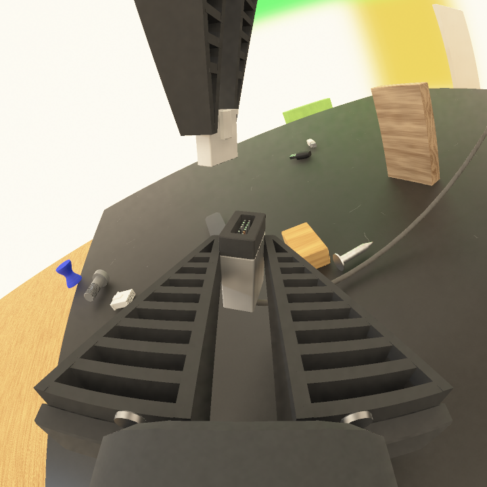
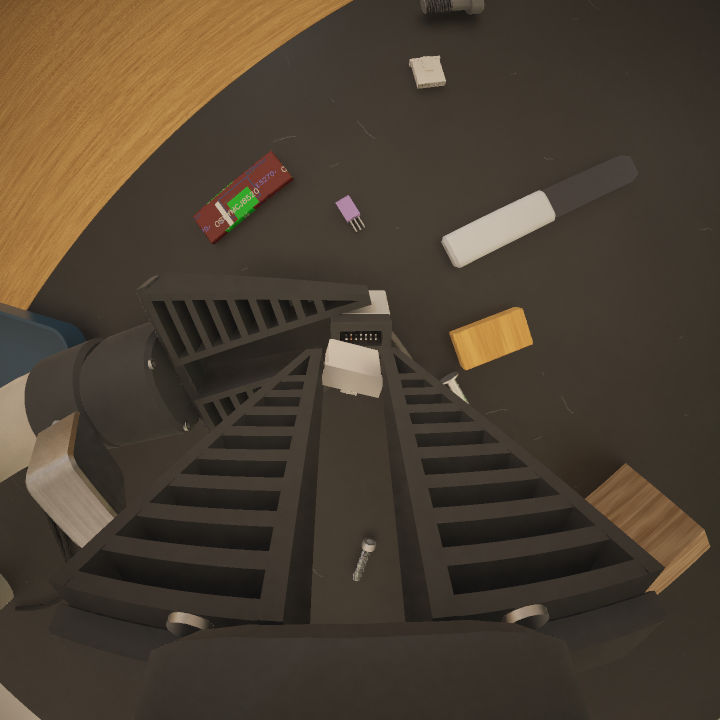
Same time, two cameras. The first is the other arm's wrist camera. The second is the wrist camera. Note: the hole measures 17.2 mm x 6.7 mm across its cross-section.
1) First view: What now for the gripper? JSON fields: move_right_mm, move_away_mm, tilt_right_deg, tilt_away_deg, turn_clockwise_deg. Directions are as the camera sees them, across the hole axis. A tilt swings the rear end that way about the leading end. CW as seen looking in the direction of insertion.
{"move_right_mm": 9.0, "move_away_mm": 0.9, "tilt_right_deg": 1, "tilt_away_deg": -1, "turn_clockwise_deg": -17}
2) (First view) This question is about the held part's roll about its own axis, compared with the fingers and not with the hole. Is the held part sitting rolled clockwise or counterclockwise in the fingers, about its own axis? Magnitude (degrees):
clockwise, 17 deg
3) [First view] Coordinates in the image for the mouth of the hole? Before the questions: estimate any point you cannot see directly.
(243, 223)
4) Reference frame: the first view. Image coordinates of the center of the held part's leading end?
(218, 161)
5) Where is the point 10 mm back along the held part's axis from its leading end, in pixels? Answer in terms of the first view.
(217, 134)
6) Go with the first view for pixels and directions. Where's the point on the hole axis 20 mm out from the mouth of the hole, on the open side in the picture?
(243, 177)
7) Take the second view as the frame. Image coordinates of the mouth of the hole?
(361, 338)
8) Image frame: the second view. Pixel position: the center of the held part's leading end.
(351, 352)
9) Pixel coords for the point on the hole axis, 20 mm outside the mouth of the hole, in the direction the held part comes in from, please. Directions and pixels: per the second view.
(361, 363)
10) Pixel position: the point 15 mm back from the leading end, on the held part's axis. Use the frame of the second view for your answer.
(352, 375)
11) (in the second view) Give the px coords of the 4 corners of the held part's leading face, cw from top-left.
(330, 338), (378, 350), (372, 366), (325, 354)
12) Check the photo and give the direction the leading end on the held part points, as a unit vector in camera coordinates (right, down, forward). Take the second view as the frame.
[-0.03, -0.48, 0.88]
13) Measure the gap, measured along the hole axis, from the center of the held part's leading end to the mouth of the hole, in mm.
26.8 mm
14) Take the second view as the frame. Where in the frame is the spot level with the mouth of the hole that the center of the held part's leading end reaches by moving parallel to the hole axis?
(352, 320)
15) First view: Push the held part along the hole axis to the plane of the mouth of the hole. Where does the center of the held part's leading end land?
(221, 225)
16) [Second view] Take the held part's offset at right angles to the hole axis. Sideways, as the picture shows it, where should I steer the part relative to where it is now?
Further right
